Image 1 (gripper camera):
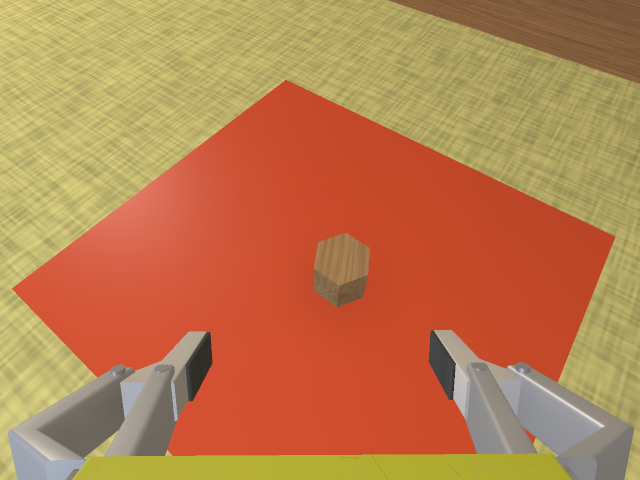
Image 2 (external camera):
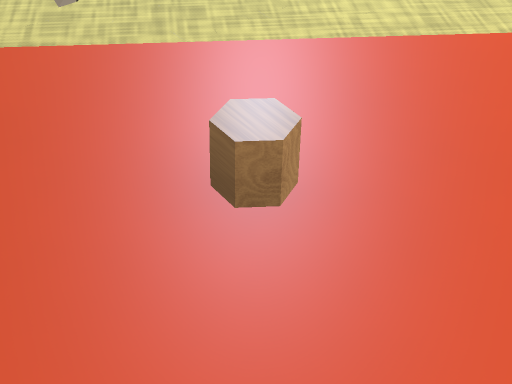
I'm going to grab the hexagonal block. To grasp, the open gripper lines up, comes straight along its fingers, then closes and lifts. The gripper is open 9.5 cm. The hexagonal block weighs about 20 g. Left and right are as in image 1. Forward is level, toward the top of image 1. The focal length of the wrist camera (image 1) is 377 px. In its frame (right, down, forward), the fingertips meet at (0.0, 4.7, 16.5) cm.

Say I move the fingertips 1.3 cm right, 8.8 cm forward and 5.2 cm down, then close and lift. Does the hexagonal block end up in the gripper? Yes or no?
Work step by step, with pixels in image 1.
Open fingertips: (269, 242) and (409, 241)
Their height above the table: 2.4 cm
Way in: clear.
The fingers overlap it by 2.1 cm from their tips.
Width at the pads: 3.4 cm
Once gripped, the pads press on it about 5° from head-on.
Weight: about 20 g
Center of mass: (341, 270)
The pads can hold that.
Answer: Yes

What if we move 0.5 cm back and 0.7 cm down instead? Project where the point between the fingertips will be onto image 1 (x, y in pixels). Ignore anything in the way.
(319, 364)

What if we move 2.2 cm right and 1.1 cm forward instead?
(369, 323)
